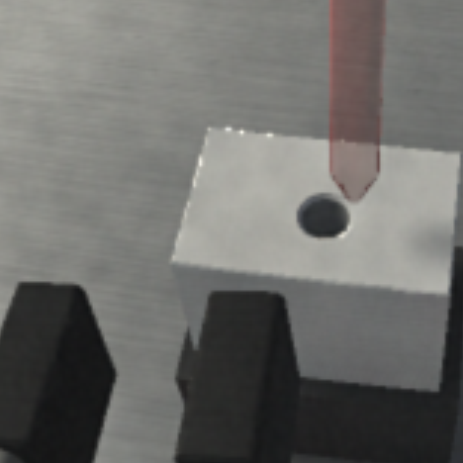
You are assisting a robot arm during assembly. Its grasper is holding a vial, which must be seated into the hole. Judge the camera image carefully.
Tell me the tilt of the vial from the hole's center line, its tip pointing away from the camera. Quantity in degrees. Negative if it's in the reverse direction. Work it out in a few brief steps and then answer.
Tip at (353, 199)
50 mm back along its center line: (357, 10)
If it were straight, that would be at (352, 26)
The difference has a component of 16.5 px farther from the camera
At about 3.9 px/mm, that's 16.5 / 3.9 = 4.2 mm
Its tail end leans asin(4.2 / 50) = 5° that way, so its tip points closer to the camera
Final answer: -5

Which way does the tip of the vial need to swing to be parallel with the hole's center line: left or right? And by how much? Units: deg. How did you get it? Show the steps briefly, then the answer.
Tip at (353, 199)
50 mm back along its center line: (357, 10)
If it were straight, that would be at (352, 26)
The difference has a component of 6.1 px right
At about 5.68 px/mm, that's 6.1 / 5.68 = 1.1 mm
Its tail end leans asin(1.1 / 50) = 1° that way, so its tip points left
Final answer: right, 1 degree
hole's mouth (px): (325, 216)
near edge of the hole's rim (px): (326, 236)
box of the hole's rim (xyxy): [300, 196, 350, 236]
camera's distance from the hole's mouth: 22.6 cm
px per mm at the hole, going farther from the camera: 3.7
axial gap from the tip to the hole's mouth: 8.7 mm
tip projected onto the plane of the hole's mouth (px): (354, 223)
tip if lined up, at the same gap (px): (324, 192)
